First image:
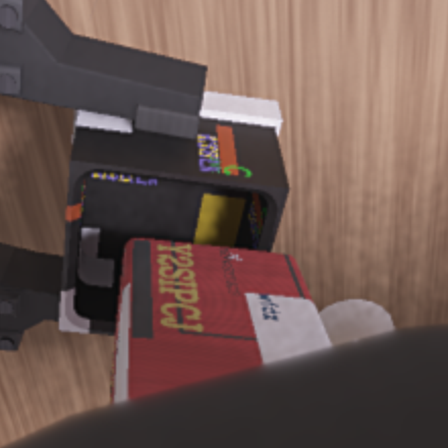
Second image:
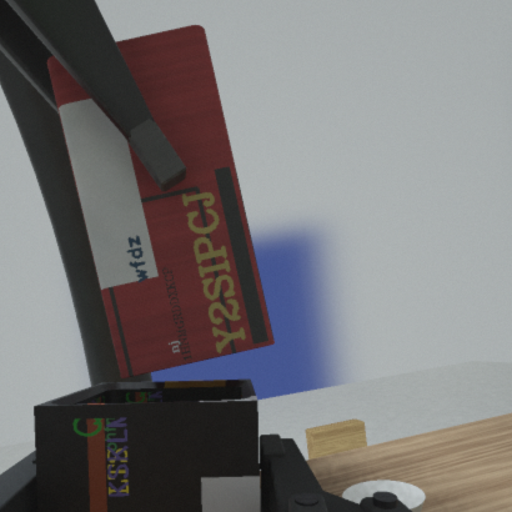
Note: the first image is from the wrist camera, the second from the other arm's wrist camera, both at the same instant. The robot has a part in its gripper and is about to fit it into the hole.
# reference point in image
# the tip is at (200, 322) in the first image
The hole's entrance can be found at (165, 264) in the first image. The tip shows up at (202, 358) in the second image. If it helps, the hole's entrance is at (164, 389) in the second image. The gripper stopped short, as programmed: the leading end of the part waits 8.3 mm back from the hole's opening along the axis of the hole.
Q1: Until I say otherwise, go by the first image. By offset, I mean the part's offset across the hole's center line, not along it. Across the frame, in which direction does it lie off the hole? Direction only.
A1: right
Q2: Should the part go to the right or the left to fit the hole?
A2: It should go to the left.
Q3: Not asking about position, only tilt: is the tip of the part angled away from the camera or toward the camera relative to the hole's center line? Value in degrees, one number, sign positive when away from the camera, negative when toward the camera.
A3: 11
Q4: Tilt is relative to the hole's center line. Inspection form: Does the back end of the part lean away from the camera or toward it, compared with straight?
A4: The back end leans 11° toward the camera.
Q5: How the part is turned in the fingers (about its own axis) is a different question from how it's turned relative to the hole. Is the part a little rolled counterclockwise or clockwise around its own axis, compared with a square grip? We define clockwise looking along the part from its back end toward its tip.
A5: Clockwise
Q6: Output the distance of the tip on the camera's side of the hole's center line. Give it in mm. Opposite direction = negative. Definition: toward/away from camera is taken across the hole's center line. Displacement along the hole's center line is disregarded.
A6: -12.2
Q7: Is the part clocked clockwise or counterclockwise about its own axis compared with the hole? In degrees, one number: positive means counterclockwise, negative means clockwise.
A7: 1
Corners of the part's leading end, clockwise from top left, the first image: (125, 236), (299, 255), (264, 397), (110, 383)
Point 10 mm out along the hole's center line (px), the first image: (165, 289)
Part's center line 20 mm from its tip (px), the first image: (205, 363)
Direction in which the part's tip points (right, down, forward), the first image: [-0.03, -0.53, 0.85]
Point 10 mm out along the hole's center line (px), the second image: (163, 354)
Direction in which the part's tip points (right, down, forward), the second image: [0.22, 0.97, 0.03]
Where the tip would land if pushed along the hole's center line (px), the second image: (203, 384)
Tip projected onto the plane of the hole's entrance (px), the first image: (198, 301)
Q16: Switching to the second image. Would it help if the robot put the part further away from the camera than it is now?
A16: No
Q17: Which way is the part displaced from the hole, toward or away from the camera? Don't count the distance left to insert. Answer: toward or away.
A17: away
